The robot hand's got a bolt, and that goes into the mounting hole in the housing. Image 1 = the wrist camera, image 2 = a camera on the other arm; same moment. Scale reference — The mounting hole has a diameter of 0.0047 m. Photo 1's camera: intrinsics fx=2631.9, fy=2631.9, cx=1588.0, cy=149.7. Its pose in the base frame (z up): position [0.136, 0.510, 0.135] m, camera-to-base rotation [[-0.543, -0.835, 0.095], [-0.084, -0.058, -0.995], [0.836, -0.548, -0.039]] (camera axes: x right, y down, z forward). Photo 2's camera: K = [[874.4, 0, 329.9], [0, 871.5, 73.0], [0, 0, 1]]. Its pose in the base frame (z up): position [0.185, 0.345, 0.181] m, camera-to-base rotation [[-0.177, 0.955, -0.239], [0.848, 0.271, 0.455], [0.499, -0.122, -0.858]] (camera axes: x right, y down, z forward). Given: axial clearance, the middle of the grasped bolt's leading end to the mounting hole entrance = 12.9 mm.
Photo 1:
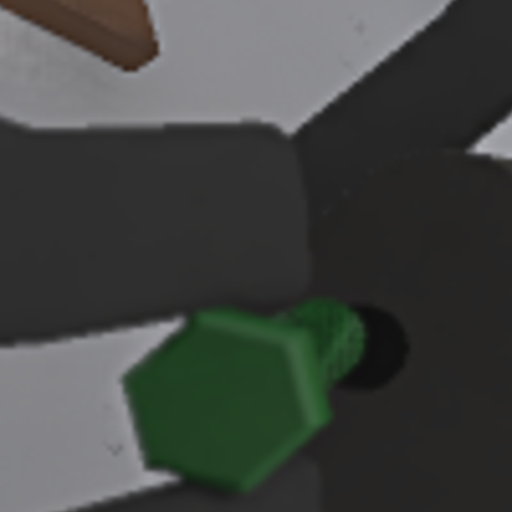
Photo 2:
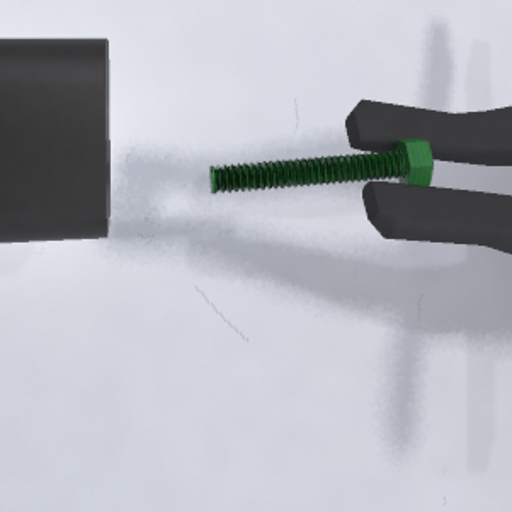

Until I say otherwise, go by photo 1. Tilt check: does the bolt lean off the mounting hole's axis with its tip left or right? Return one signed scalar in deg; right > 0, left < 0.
-2

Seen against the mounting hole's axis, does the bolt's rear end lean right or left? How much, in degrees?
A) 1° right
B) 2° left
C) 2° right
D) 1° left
C

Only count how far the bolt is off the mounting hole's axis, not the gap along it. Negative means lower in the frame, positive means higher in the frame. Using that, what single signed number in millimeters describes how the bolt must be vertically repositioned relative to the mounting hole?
-1.1 mm

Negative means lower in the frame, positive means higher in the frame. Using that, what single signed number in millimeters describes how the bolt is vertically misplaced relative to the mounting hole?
+1.1 mm

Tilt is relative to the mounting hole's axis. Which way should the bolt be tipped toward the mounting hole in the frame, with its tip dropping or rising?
dropping

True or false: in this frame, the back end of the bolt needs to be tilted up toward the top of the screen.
True
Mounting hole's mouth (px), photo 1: [360, 348]
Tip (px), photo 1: [321, 338]
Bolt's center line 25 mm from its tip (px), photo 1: [239, 390]
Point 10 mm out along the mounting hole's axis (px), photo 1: [330, 358]
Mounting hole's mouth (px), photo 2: [108, 176]
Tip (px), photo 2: [210, 179]
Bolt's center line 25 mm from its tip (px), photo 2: [394, 164]
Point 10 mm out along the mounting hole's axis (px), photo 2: [187, 173]
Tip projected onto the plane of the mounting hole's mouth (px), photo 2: [108, 183]
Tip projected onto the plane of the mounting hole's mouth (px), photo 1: [360, 327]

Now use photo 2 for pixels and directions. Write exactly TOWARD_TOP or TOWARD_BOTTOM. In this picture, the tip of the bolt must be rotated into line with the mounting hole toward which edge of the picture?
TOWARD_TOP

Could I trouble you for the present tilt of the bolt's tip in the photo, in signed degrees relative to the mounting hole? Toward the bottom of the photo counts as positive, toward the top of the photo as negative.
+3°
